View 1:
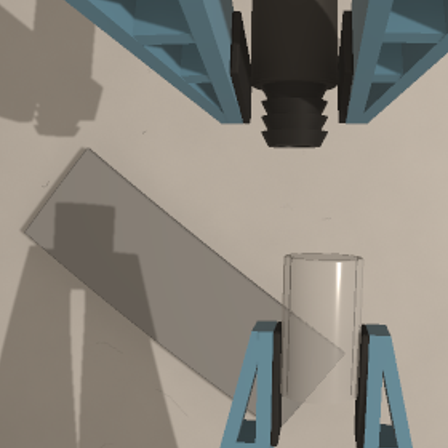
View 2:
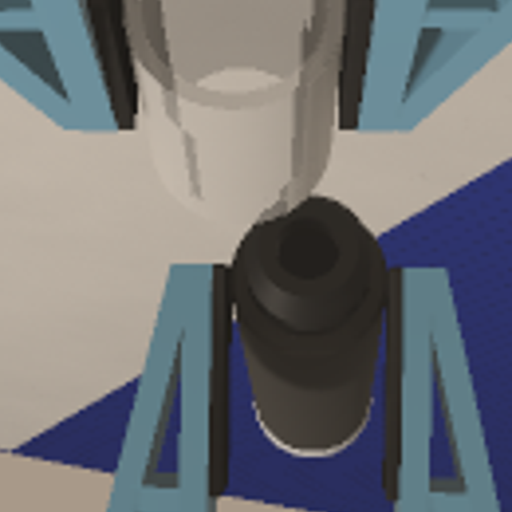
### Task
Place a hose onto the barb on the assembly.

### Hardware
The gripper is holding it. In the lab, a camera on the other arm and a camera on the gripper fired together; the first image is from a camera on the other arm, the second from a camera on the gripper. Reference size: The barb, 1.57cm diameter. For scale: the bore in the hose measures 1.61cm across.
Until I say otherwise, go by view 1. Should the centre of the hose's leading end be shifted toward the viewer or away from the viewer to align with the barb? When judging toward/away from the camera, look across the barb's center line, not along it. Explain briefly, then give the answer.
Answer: View 1: leading end at [323, 256], barb at [294, 146]
View 2: leading end at [241, 138], barb at [308, 247]
Let g be the gap along the axis, d the offset away from view 1's camera, and s the offset to the right in view 1
s ≈ 6.9 mm
In view 1 it looks 26.3 mm out along the axis: 1.0 g + 0.07 d = 26.3
In view 2 it looks 11.8 mm out along the axis: 0.28 g + 0.96 d + 0.05 s = 11.8
Solving: g = 26.0 mm, d = 4.4 mm
So: toward

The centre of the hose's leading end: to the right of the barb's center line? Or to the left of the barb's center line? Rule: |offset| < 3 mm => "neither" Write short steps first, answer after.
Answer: Leading end at [323, 256], barb at [294, 146]
Gap along the axis ≈ 26.0 mm
Pushed straight on, it lands at [323, 147]
Its miss has a component of 29.3 px to the right
Scale that way ≈ 4.25 px/mm
Offset = 29.3 / 4.25 = 6.9 mm
So: right
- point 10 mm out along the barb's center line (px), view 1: [294, 189]
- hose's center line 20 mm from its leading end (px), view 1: [321, 338]
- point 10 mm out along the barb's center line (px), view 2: [307, 223]
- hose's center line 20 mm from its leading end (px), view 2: [237, 66]
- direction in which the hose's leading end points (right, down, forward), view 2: [0.00, 0.26, 0.97]
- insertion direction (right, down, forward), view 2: [0.03, 0.26, 0.97]
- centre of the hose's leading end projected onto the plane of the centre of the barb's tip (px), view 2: [251, 212]

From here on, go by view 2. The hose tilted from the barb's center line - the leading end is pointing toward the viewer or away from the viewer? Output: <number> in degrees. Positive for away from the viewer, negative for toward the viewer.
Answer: 0

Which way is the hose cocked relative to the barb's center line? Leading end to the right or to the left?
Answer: left
